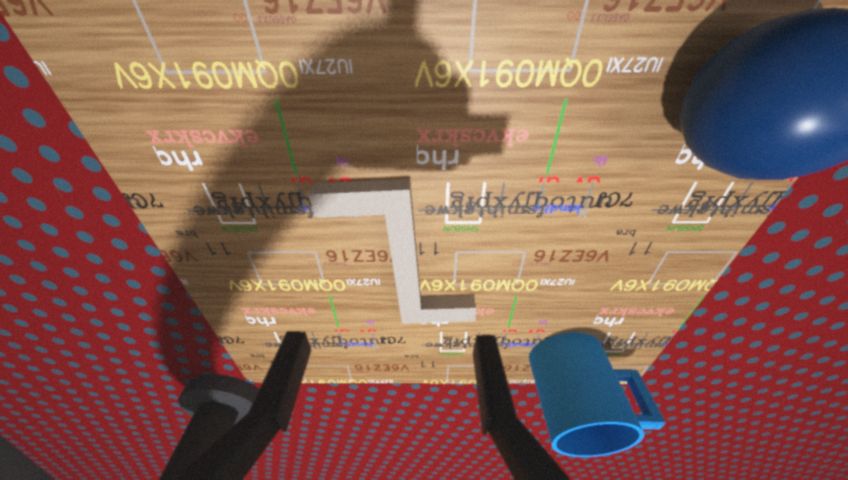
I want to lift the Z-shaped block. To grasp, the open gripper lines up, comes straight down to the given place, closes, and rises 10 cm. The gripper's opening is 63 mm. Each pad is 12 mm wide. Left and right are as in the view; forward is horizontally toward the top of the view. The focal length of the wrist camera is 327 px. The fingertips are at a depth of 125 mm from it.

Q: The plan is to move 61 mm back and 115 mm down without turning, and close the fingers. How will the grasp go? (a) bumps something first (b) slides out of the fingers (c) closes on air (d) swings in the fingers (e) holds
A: e

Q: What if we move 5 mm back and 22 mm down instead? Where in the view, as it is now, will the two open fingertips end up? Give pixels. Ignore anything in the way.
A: [325, 303] and [467, 306]

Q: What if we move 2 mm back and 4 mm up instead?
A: [307, 352] and [474, 356]
